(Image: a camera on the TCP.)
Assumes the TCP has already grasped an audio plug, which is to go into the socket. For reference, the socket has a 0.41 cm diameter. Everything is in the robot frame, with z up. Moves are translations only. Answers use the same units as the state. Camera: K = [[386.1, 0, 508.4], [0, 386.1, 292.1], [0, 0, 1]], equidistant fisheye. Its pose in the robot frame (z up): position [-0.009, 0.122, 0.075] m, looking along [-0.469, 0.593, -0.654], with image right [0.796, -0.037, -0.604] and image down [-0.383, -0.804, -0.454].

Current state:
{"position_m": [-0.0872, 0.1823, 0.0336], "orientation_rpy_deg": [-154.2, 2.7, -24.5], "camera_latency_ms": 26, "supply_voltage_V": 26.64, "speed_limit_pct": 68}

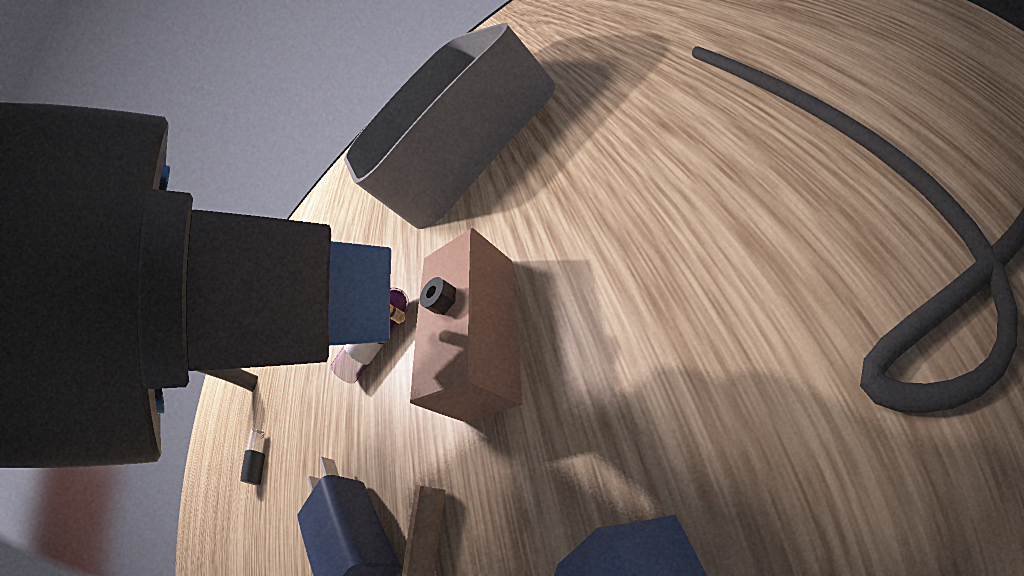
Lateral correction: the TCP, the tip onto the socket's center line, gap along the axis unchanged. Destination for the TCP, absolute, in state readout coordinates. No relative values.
[-0.0773, 0.1883, 0.0336]

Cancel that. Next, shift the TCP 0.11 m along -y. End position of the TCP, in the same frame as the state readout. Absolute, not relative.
[-0.0872, 0.0723, 0.0336]
